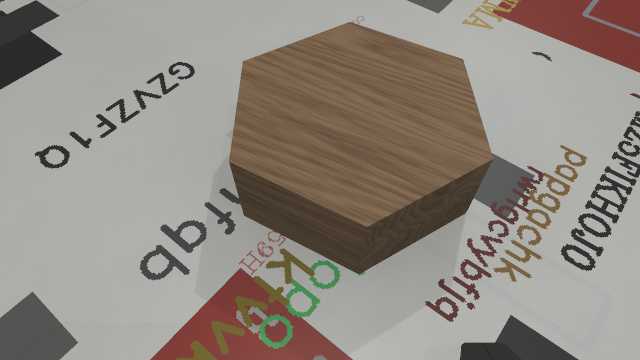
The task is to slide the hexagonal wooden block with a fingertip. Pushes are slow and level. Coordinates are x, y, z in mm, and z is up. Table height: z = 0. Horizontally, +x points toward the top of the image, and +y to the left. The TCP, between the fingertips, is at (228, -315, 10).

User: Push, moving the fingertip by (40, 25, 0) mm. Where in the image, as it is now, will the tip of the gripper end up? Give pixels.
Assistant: (363, 208)

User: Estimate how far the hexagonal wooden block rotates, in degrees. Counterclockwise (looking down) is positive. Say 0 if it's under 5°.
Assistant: -9
